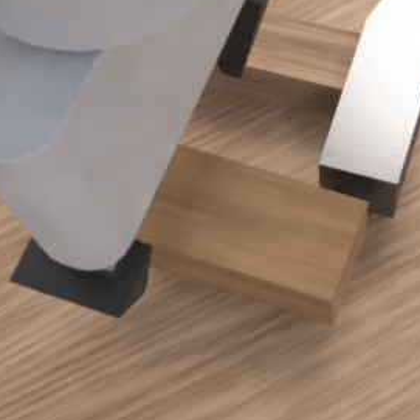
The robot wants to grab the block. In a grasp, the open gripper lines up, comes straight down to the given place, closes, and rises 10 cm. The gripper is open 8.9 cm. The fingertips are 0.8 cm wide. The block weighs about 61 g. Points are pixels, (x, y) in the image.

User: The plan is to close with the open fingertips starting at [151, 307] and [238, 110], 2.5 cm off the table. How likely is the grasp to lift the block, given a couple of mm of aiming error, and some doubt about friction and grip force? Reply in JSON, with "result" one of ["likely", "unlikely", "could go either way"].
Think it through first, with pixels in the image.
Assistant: Way in: clear.
The fingers overlap it by 0.5 cm from their tips.
Width at the pads: 4.1 cm
Once gripped, the pads press on it head-on.
Weight: about 61 g
Center of mass: [255, 235], 2.4 cm horizontally from the middle of where it's gripped
The pads can hold that.
Answer: {"result": "likely"}
